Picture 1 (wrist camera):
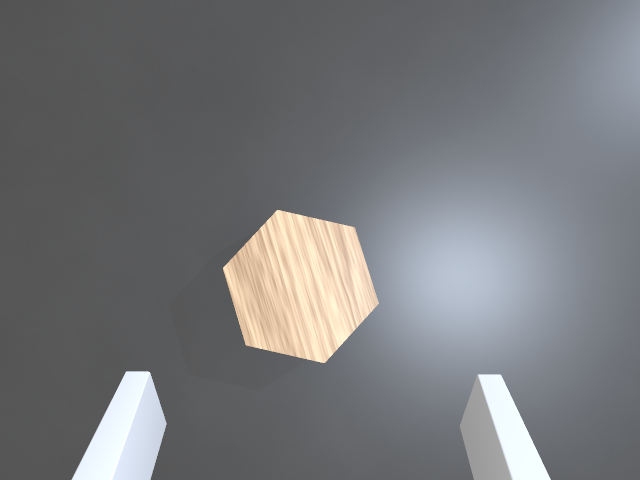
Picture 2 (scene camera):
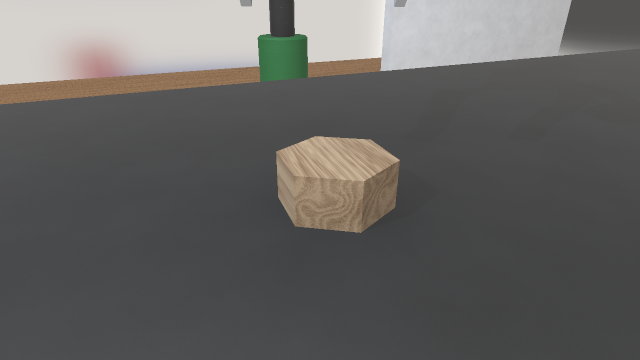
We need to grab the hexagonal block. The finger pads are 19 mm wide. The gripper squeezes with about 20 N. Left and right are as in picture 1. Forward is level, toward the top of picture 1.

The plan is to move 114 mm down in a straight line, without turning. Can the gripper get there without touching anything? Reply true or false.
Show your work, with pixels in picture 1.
Path of the gripper's tip: (313, 400) to (314, 329)
Height above the table: 94 mm to -21 mm
After 88 mm, a finger hits the table at (223, 352).
Answer: false
